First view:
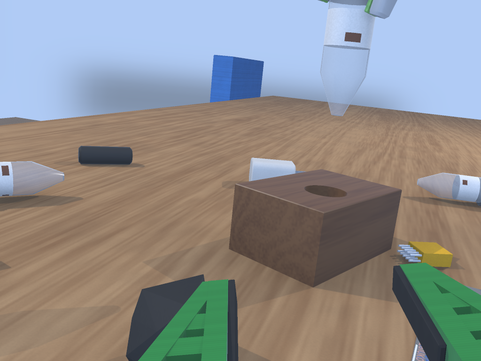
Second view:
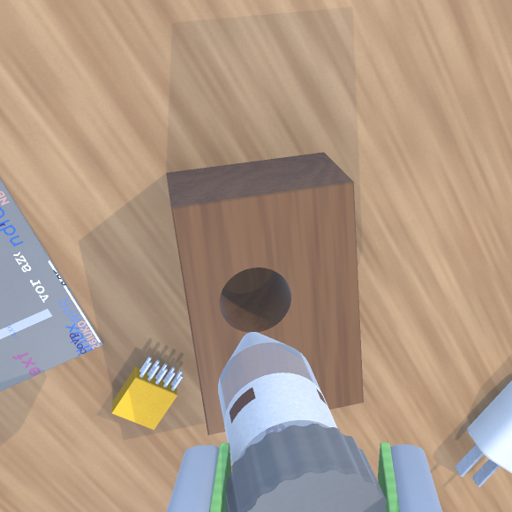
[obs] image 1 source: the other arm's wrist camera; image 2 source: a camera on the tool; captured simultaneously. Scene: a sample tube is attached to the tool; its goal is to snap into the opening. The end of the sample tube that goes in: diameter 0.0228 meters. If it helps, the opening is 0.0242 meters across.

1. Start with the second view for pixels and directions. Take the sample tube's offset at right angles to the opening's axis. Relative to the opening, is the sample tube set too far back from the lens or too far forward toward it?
Too far forward toward the lens, 12.2 mm.
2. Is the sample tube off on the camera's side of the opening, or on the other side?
the camera's side
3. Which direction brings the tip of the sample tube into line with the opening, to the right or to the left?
Right
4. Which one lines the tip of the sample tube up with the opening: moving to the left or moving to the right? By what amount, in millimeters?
Right, 4.7 mm
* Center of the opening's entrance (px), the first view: (325, 190)
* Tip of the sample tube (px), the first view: (336, 115)
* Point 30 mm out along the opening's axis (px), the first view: (333, 138)
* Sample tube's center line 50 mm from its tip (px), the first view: (351, 12)
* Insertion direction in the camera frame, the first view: [-0.10, 0.97, 0.24]
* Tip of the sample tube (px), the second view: (252, 341)
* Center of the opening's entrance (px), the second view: (255, 300)
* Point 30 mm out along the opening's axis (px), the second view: (272, 346)
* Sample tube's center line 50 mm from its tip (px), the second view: (291, 466)
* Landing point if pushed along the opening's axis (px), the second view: (231, 273)
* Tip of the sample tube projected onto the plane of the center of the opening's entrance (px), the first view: (325, 196)
